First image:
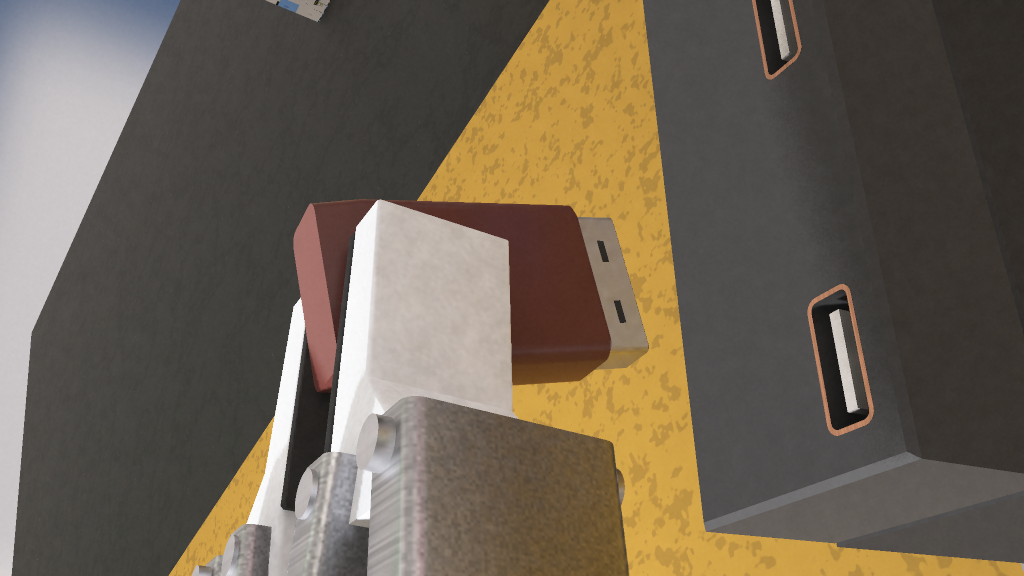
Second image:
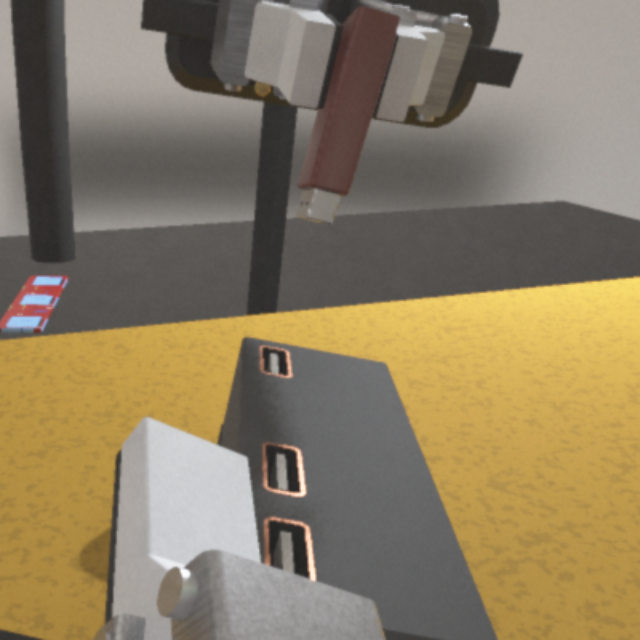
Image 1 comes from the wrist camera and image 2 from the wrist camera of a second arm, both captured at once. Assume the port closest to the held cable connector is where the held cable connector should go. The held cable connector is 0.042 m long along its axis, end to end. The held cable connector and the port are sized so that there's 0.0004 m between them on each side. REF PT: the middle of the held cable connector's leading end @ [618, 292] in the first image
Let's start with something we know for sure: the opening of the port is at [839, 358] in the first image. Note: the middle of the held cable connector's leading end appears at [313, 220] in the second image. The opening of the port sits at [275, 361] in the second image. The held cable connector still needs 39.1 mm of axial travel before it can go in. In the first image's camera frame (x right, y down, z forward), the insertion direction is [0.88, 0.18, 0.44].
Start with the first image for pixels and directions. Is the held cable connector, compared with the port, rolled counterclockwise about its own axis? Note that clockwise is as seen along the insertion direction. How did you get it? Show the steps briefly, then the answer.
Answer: Across its tip, its midline runs from [600, 227] to [638, 360]
Matched to the port, that would run from [601, 226] to [636, 361]
So it's rolled about 2° counterclockwise
So: Yes
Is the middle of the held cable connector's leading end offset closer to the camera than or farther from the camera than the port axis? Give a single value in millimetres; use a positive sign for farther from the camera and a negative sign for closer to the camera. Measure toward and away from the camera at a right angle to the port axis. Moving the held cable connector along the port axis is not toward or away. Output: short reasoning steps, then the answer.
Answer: The first image: tip at [618, 292], port at [839, 358]
The second image: tip at [313, 220], port at [275, 361]
Let g be the gap along the axis, d the offset away from the first image's camera, and s the offset downward in the first image
s ≈ -3.1 mm
In the first image it looks 29.1 mm out along the axis: 0.72 g + 0.7 d + 0.01 s = 29.1
In the second image it looks 35.6 mm out along the axis: 0.94 g - 0.13 d + 0.31 s = 35.6
Solving: g = 39.1 mm, d = 1.4 mm
So: 1.4
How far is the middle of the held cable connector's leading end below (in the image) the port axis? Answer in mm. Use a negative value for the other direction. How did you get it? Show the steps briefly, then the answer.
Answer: Tip at [618, 292], port at [839, 358]
Gap along the axis ≈ 39.1 mm
Pushed straight in, it lands at [835, 337]
Its miss has a component of 20.4 px up in the image
Scale that way ≈ 6.68 px/mm
Offset = 20.4 / 6.68 = 3.1 mm
So: -3.1
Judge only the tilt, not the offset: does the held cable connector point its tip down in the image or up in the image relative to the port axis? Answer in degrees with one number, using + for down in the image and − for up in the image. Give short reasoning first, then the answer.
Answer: Tip at [618, 292]
30 mm back along its center line: [409, 295]
If it were straight, that would be at [410, 248]
The difference has a component of 46.1 px down in the image
At about 8.31 px/mm, that's 46.1 / 8.31 = 5.5 mm
Its tail end leans asin(5.5 / 30) = 11° that way, so its tip points up in the image
So: -11
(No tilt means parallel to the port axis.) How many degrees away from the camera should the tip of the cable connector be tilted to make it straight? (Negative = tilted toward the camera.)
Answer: -3°
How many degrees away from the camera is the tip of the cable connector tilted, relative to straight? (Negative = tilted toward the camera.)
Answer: 3°
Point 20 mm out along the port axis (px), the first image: [733, 338]
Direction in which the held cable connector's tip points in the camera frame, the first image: [0.88, -0.01, 0.47]
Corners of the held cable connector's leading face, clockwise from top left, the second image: [295, 216], [306, 217], [332, 224], [319, 222]
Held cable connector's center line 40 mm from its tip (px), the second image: [367, 31]
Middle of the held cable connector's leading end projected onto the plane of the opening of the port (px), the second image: [275, 365]
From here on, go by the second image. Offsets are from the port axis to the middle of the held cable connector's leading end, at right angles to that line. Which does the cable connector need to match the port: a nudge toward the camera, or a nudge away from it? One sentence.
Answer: It needs a nudge away from the camera.
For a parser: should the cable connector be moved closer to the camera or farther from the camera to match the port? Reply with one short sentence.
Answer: It should be moved farther from the camera.
